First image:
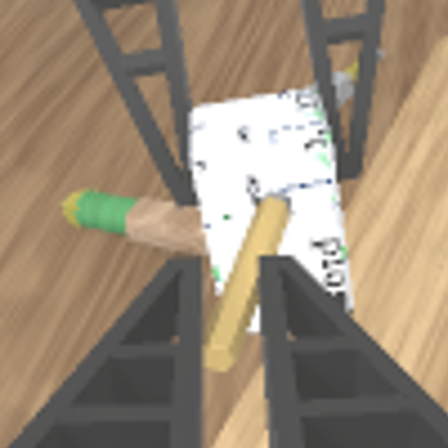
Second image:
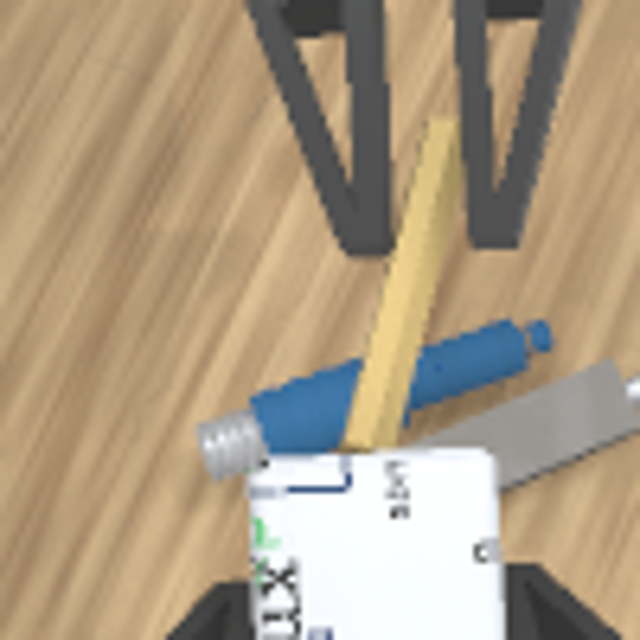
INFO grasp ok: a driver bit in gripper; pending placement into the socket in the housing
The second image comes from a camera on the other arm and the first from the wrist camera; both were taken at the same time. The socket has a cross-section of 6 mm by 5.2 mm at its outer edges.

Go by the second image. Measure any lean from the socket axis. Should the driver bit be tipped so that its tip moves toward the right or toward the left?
Its tip should move toward the right.
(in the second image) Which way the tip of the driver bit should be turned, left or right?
It should be turned to the right.
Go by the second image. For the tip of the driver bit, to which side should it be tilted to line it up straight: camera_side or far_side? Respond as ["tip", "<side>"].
["tip", "far_side"]
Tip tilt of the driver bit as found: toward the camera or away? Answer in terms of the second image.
As found, the tip is tilted 4.2° toward the camera.
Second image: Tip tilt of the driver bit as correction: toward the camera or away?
As correction, the tip should be tilted 4.2° away from the camera.
